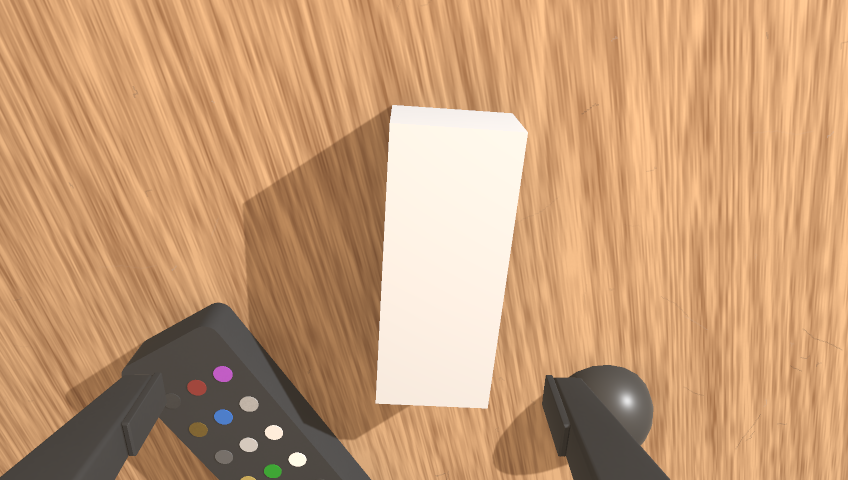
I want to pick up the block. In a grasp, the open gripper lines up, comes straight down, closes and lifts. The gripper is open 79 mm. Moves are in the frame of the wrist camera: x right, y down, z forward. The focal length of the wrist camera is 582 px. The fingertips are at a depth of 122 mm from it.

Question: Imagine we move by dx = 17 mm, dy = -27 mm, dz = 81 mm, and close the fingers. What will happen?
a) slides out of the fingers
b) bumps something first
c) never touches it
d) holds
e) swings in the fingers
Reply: d

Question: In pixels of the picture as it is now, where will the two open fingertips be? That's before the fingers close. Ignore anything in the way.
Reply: (318, 250) and (545, 253)
